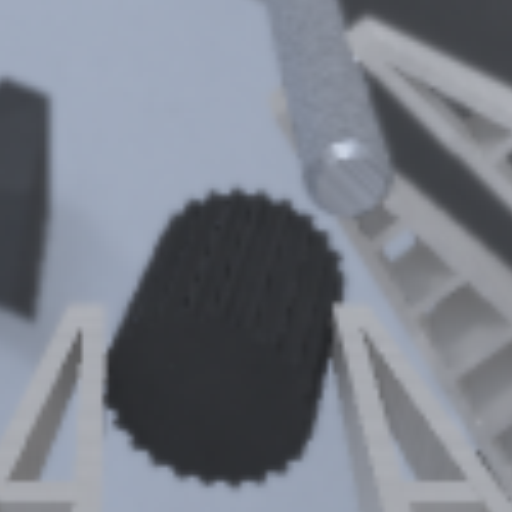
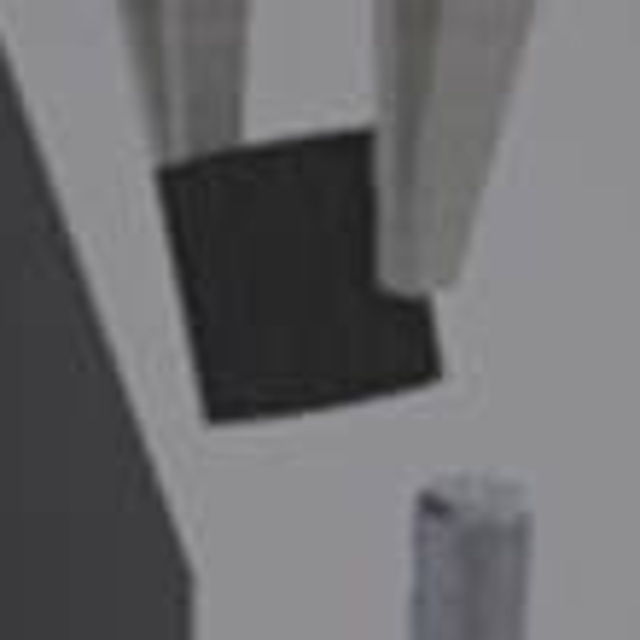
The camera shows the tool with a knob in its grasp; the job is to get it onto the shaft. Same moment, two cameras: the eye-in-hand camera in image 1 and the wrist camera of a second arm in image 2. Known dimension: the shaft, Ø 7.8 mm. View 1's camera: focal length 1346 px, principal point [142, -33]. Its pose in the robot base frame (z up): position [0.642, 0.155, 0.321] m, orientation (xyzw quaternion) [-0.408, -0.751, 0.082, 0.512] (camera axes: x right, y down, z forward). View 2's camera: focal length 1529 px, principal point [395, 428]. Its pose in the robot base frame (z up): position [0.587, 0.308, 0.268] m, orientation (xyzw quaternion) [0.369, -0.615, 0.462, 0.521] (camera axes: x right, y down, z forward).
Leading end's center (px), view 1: [250, 269]
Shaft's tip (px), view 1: [350, 186]
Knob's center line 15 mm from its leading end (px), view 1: [210, 388]
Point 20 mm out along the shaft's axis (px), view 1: [392, 337]
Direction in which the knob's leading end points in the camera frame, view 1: [0.27, -0.39, 0.88]
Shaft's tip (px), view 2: [474, 489]
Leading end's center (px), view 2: [325, 400]
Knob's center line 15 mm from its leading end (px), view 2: [281, 173]
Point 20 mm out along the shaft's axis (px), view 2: [489, 182]
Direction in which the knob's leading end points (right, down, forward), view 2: [0.18, 0.98, 0.11]
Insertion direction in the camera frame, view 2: [-0.03, 0.95, 0.30]
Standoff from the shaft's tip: 5 mm
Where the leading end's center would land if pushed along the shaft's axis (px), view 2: [323, 473]
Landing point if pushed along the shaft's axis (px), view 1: [245, 234]
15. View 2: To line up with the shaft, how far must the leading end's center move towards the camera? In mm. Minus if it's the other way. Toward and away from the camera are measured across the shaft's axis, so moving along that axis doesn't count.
2
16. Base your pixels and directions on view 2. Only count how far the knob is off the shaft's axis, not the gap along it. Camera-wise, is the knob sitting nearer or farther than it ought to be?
farther
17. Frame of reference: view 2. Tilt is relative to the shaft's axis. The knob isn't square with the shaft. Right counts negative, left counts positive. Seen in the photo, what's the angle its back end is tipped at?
12°
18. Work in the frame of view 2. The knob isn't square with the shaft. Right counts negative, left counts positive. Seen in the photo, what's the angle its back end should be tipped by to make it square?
-12°
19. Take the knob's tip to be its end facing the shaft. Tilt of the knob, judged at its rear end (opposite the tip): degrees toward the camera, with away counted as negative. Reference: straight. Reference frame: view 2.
-11°
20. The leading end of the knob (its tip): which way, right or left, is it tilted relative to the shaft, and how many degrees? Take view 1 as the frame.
Right, 16°
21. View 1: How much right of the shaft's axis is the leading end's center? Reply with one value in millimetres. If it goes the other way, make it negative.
-10
